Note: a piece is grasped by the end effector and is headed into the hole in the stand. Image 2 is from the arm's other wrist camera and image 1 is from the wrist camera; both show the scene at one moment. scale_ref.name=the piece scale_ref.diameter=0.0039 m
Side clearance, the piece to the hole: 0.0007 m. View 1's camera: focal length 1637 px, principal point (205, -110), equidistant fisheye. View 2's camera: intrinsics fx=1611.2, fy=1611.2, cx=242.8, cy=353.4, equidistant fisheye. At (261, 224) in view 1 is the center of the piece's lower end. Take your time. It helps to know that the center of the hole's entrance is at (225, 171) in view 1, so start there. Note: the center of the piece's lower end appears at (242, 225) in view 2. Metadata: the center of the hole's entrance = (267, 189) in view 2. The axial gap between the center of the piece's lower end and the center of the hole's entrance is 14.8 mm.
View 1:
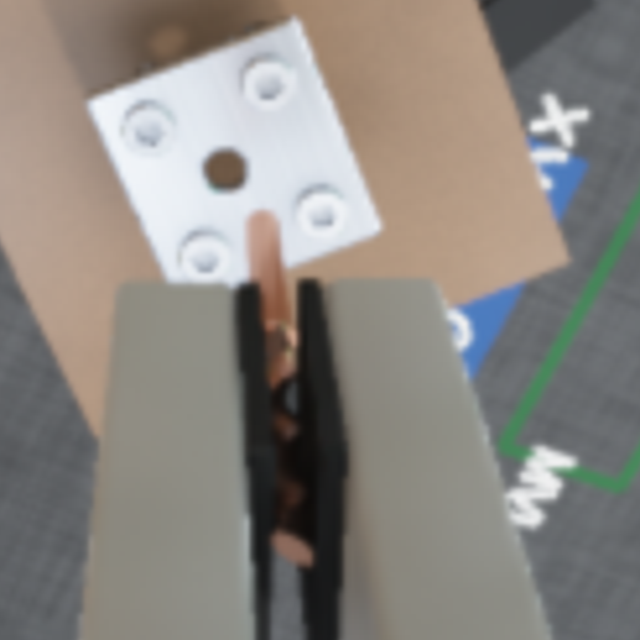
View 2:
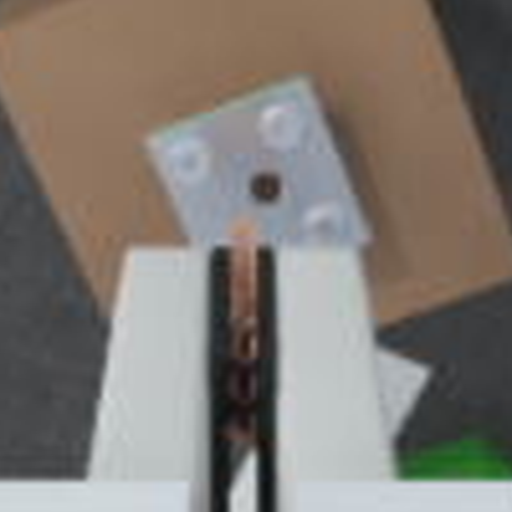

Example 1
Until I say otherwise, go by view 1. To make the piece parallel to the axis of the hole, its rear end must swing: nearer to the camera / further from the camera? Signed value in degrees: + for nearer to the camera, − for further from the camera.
0.0

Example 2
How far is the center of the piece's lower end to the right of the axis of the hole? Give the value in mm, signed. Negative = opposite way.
3.6

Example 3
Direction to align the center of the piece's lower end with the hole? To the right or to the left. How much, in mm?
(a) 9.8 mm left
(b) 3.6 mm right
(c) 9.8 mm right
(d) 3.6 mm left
d
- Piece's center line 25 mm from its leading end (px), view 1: (272, 331)
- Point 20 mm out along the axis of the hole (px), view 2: (269, 241)
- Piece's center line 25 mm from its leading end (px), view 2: (242, 300)
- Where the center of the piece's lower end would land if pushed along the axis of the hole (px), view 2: (242, 188)
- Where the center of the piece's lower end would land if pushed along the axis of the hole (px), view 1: (256, 172)
